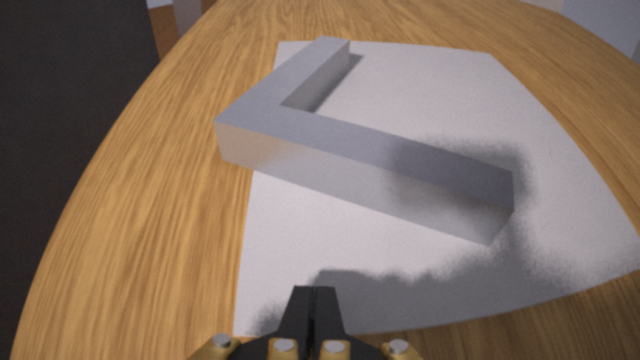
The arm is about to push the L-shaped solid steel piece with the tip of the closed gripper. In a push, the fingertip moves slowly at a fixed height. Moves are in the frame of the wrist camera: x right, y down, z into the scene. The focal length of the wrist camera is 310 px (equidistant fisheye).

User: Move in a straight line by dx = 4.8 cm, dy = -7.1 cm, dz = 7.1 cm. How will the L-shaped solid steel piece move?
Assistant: It slides, and turns counterclockwise by about 30° (seen from above).

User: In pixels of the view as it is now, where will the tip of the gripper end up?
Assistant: (398, 133)

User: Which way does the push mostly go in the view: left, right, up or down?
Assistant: up

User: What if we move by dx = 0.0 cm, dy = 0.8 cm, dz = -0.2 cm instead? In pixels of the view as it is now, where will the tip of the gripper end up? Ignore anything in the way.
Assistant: (314, 327)
